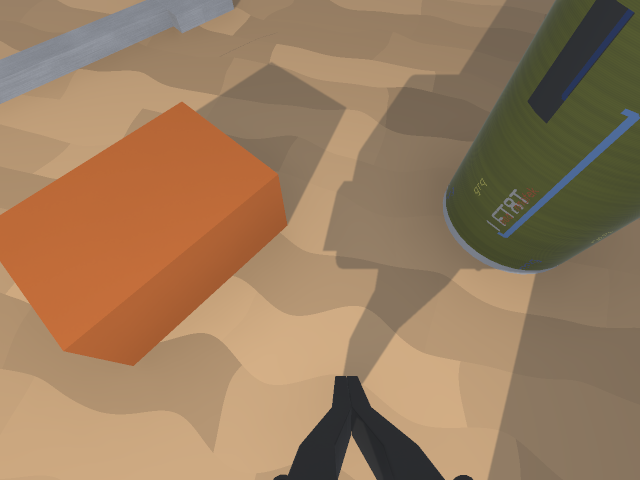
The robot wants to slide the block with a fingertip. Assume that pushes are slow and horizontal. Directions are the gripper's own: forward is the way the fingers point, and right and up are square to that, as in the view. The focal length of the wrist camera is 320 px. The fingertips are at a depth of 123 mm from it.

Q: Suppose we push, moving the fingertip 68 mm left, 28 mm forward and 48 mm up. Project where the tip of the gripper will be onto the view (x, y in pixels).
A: (196, 256)

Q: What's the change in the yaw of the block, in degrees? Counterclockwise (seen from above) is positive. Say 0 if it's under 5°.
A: 0
